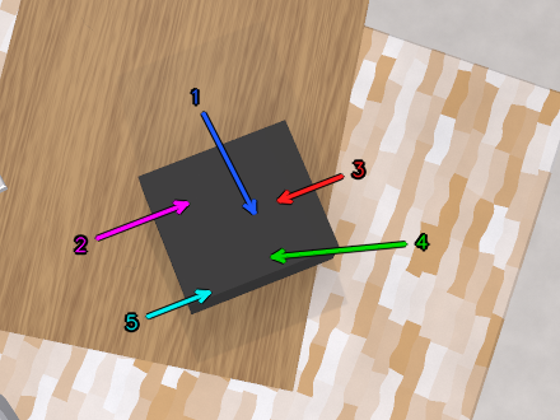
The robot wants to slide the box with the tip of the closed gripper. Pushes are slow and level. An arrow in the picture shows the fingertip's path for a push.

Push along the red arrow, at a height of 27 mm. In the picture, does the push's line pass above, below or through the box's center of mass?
Through it

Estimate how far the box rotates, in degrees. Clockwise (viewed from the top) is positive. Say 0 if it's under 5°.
0
